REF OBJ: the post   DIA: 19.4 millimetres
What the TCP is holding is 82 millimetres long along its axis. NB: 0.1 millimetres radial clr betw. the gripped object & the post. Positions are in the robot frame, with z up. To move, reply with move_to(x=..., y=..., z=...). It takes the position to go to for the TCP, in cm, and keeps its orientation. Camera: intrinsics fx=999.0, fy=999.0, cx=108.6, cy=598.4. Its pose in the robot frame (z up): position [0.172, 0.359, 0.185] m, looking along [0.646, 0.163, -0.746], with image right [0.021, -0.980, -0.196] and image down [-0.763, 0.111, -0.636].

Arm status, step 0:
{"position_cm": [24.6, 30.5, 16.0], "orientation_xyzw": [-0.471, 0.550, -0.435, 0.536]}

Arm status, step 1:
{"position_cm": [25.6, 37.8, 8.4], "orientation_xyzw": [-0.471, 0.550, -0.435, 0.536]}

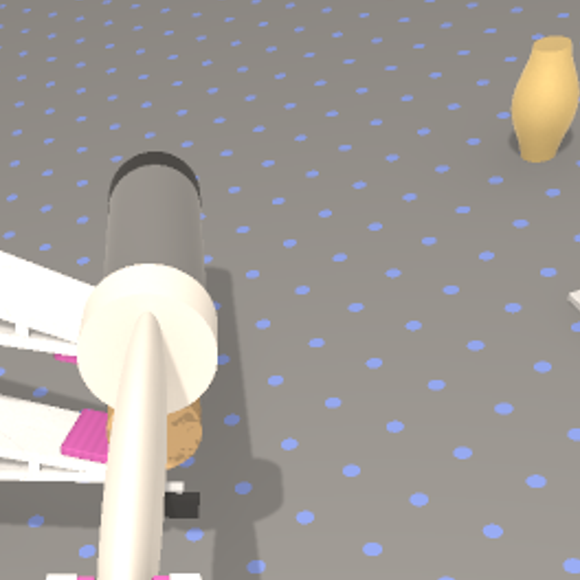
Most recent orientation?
[-0.471, 0.550, -0.435, 0.536]
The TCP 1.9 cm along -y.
move_to(x=25.6, y=35.9, z=8.4)
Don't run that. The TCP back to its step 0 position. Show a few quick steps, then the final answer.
Now at [25.6, 37.8, 8.4]
Move by [-1.0, -7.3, 7.6]
x: 25.6 - 1.0 = 24.6
y: 37.8 - 7.3 = 30.5
z: 8.4 + 7.6 = 16.0
Answer: move_to(x=24.6, y=30.5, z=16.0)
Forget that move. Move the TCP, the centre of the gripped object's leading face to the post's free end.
move_to(x=25.7, y=38.1, z=5.8)
